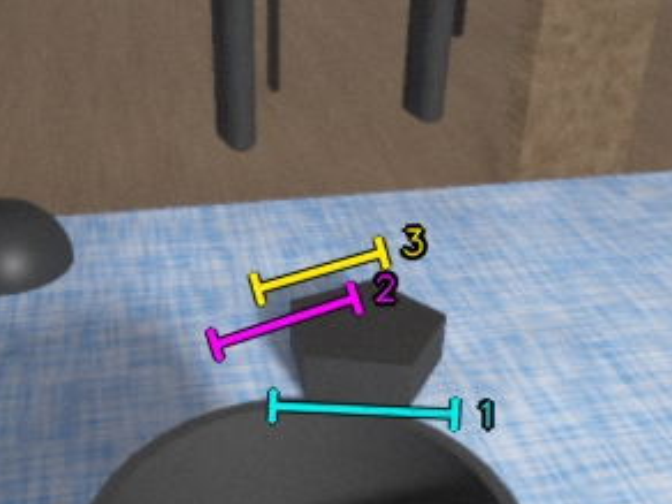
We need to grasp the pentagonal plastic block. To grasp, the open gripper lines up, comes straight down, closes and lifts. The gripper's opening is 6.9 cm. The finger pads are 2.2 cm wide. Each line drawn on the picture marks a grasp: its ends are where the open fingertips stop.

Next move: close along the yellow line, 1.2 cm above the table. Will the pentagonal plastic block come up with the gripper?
No.
